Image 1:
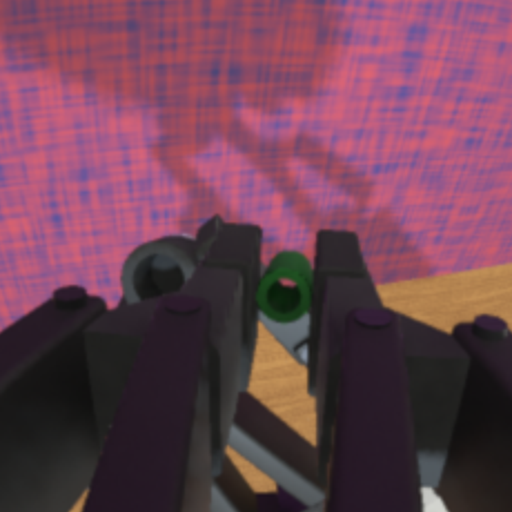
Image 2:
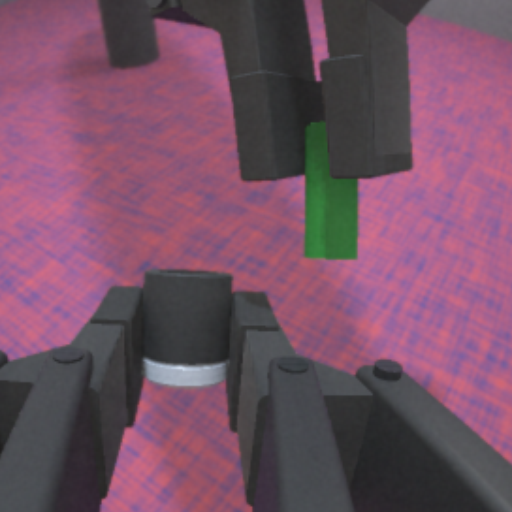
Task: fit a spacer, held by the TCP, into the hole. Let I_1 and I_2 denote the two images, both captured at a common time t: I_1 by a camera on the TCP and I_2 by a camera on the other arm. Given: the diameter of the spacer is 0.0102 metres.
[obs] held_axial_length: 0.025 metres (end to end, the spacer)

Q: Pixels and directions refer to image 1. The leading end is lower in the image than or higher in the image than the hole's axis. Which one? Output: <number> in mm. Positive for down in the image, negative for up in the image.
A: -3
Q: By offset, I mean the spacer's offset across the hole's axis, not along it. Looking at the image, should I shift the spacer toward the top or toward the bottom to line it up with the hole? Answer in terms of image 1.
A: Shift it toward the bottom of the image.
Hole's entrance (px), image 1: (158, 281)
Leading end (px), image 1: (289, 272)
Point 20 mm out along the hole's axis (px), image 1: (133, 296)
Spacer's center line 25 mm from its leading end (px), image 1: (283, 296)
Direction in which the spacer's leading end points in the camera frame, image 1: [0.00, -0.12, 0.99]
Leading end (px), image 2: (330, 258)
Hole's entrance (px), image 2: (188, 271)
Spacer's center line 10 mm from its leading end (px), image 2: (331, 205)
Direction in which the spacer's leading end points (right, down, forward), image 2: [-0.01, 0.99, 0.16]
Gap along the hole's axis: 5 mm
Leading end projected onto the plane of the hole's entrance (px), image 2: (329, 284)
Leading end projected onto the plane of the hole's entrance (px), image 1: (290, 269)
